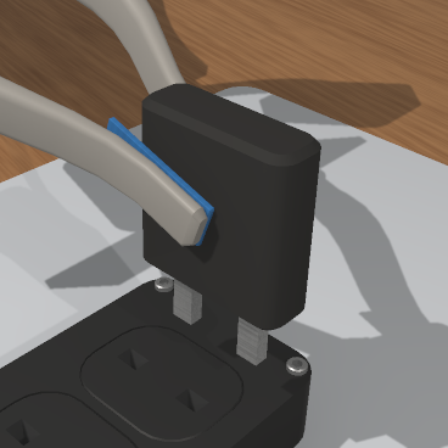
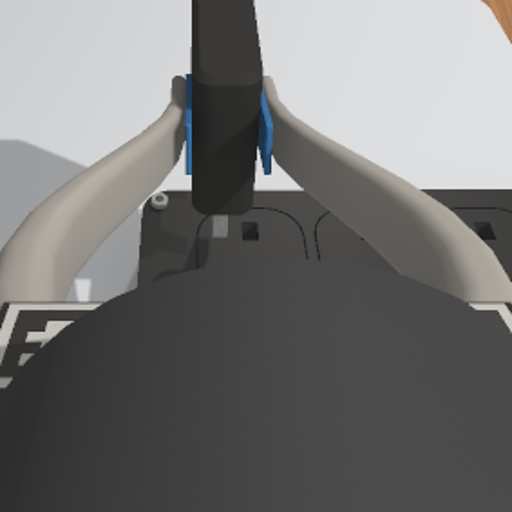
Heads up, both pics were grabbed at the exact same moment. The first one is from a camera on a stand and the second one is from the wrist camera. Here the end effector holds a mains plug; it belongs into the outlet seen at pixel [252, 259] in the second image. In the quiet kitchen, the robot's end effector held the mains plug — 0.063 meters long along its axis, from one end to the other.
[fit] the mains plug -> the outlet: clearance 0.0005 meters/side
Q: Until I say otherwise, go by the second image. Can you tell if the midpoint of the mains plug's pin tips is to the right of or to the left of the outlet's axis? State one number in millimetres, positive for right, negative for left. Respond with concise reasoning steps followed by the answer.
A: Tip at (218, 200), outlet at (252, 259)
Gap along the axis ≈ 14.3 mm
Pushed straight in, it lands at (217, 232)
Its miss has a component of 36.5 px left
Scale that way ≈ 3.32 px/mm
Offset = 36.5 / 3.32 = 11.0 mm
So: -11.0
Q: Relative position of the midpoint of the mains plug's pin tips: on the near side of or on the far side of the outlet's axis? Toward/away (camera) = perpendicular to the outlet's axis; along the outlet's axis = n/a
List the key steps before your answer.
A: The second image: tip at (218, 200), outlet at (252, 259)
The first image: tip at (218, 336), outlet at (161, 378)
Let g be the gap along the axis, d the offset away from the second image's camera, and s the offset to the right in the second image
s ≈ -11.0 mm
In the second image it looks 15.9 mm out along the axis: 0.63 g + 0.78 d + 0.03 s = 15.9
In the first image it looks 10.4 mm out along the axis: 0.73 g - 0.53 d - 0.44 s = 10.4
Solving: g = 14.3 mm, d = 9.2 mm
So: Far side
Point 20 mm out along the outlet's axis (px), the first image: (162, 319)
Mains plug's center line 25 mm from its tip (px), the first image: (222, 256)
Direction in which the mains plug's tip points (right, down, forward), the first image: [-0.04, 0.88, 0.48]
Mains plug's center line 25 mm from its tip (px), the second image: (220, 138)
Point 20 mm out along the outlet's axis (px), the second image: (256, 213)
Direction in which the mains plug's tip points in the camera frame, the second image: [0.00, 0.79, 0.62]
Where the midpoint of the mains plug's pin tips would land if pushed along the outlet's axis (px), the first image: (216, 378)
